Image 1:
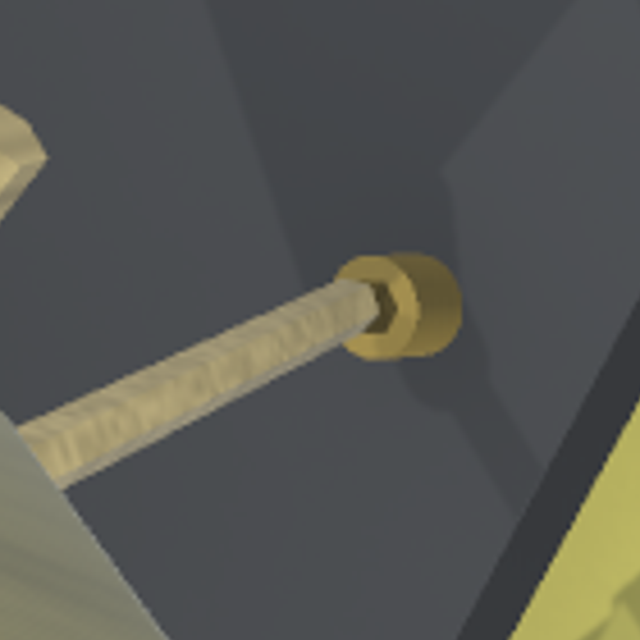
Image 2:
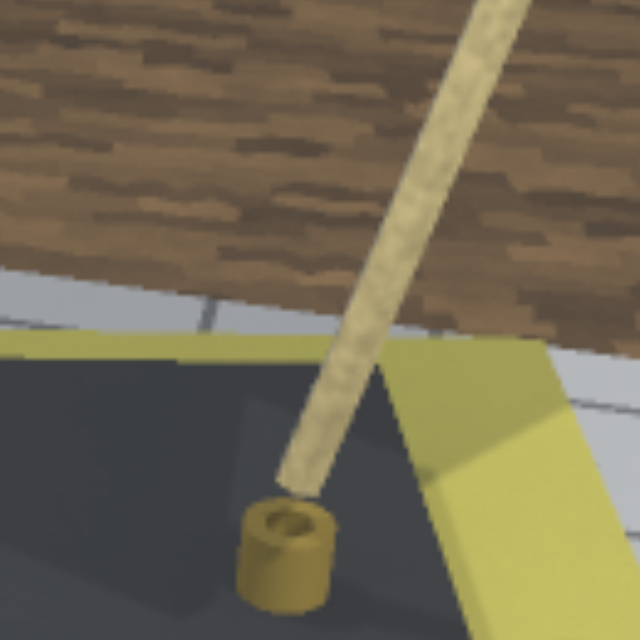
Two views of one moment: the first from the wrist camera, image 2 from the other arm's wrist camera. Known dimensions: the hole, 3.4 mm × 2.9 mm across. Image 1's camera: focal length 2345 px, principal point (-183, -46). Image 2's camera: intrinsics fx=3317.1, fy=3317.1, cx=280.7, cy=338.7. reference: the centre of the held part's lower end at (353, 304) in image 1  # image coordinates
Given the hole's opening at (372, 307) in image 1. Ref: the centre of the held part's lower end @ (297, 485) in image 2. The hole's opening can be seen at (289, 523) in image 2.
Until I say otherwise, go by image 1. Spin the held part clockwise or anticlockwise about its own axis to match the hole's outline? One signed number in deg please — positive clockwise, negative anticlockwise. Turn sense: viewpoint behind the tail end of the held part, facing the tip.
-14

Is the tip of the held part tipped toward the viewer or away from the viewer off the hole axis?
Away

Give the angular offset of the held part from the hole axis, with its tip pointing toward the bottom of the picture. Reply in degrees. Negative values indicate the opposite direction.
-9
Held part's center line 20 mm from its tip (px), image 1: (204, 378)
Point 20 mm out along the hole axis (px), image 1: (150, 320)
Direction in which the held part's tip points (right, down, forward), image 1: [0.55, -0.05, 0.84]
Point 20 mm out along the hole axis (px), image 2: (325, 234)
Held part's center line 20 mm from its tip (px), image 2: (415, 206)
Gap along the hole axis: 2.5 mm
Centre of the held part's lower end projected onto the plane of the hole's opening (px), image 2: (292, 519)
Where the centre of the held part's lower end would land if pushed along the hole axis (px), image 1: (378, 303)

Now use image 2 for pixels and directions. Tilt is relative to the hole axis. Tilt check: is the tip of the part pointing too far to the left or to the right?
left

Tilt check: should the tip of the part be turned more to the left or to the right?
right
